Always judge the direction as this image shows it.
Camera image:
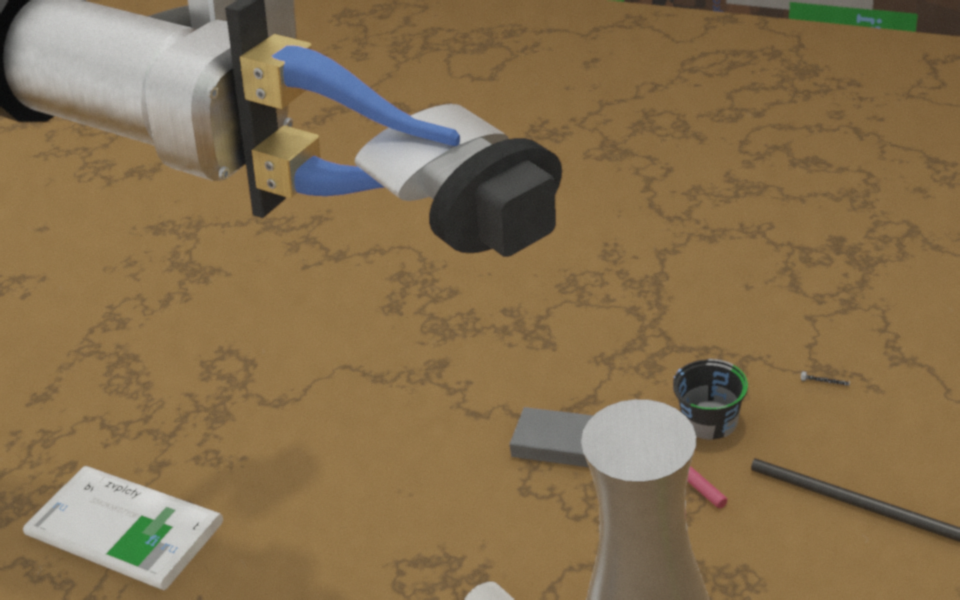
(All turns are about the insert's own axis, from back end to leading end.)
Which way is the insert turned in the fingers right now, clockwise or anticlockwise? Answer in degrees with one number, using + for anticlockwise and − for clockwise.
+6
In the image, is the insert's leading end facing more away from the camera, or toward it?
toward
